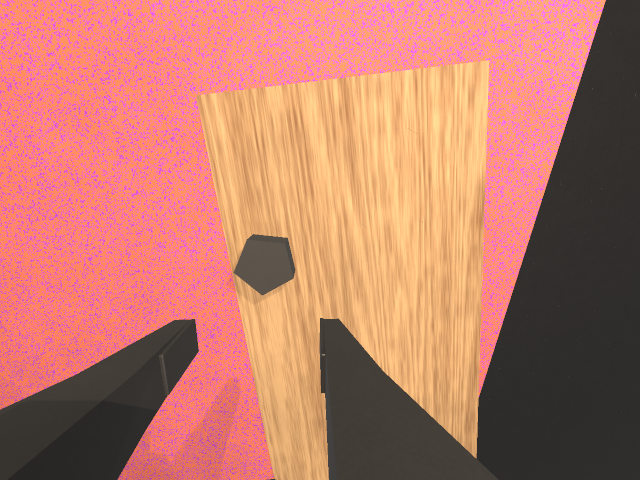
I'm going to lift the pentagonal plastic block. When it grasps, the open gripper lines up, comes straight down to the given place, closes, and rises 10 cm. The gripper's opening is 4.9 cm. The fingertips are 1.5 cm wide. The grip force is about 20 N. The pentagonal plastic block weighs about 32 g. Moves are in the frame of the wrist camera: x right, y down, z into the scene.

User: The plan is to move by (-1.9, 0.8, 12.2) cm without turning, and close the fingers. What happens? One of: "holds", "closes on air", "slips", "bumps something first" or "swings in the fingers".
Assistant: slips

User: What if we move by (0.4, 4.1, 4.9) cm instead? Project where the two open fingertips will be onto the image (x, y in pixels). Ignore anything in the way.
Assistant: (243, 372) and (325, 371)

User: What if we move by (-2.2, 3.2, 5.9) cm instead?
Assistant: (207, 350) and (285, 349)

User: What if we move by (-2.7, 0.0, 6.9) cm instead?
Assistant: (206, 296) and (279, 296)

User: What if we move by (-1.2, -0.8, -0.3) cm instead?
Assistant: (161, 318) and (288, 317)

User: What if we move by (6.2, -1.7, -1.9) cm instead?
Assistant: (358, 303) and (506, 302)

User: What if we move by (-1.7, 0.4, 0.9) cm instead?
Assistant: (168, 335) and (280, 334)

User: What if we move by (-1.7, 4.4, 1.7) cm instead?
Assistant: (177, 414) and (282, 413)

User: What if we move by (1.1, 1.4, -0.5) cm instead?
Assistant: (220, 377) and (348, 376)
